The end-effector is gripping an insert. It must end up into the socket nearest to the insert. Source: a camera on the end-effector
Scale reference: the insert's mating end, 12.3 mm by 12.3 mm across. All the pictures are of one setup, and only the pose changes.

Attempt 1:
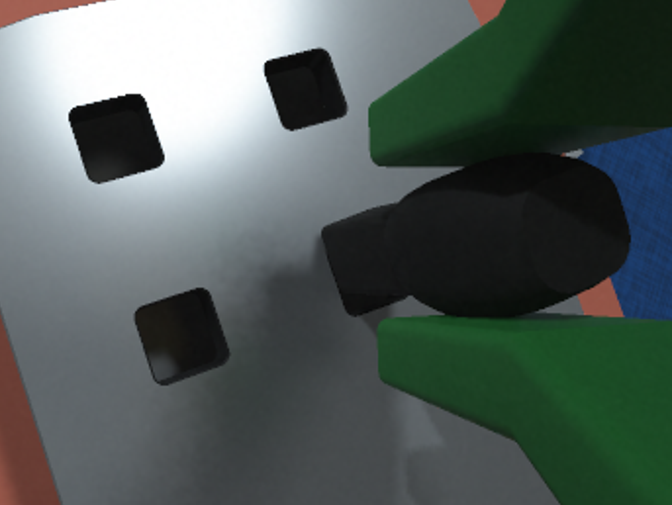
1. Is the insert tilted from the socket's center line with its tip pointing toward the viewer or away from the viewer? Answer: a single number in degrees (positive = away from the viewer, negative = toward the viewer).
0

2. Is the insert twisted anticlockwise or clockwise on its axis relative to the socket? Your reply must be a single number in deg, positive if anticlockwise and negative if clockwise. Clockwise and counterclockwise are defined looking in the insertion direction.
3

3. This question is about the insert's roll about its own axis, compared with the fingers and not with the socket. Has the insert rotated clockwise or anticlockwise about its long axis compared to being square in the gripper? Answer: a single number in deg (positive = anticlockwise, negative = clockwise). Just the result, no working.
18

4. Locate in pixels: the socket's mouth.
(369, 271)

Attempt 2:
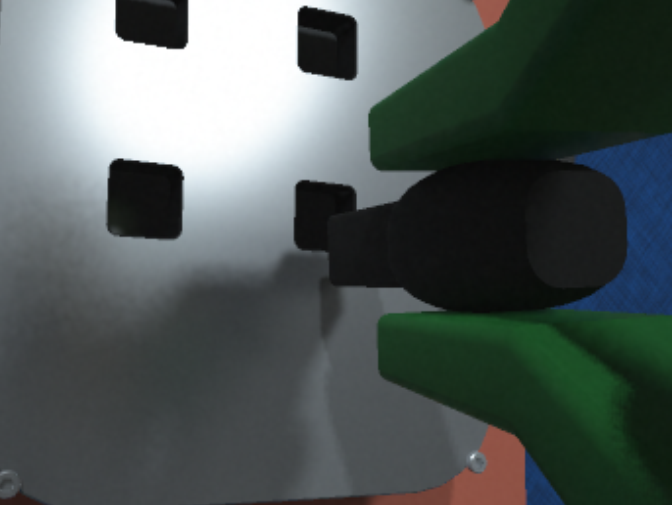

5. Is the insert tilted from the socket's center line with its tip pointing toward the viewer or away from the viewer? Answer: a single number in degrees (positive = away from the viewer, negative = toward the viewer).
5

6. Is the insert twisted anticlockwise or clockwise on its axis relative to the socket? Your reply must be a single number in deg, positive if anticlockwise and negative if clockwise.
5

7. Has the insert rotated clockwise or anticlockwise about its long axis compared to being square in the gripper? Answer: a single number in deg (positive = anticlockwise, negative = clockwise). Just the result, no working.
0

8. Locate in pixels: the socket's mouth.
(326, 217)

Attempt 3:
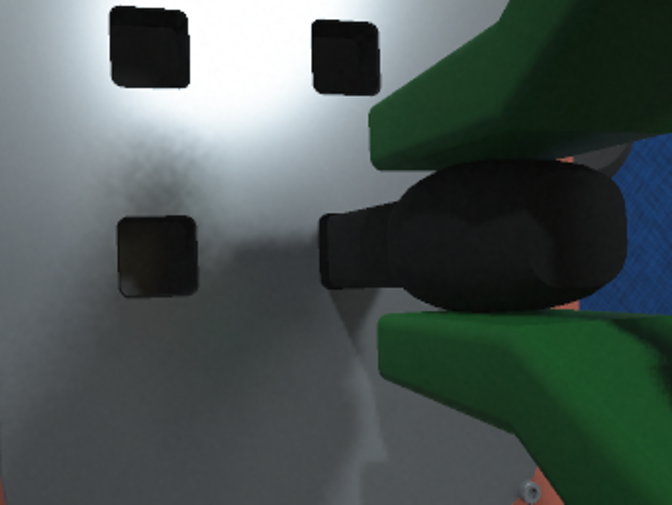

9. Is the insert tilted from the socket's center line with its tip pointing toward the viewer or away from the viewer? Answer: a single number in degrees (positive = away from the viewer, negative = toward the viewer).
0

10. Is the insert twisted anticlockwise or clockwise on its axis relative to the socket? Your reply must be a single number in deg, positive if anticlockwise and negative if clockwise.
0

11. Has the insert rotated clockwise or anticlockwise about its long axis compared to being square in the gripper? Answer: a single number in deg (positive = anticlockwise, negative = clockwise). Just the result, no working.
0

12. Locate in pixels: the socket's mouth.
(353, 250)
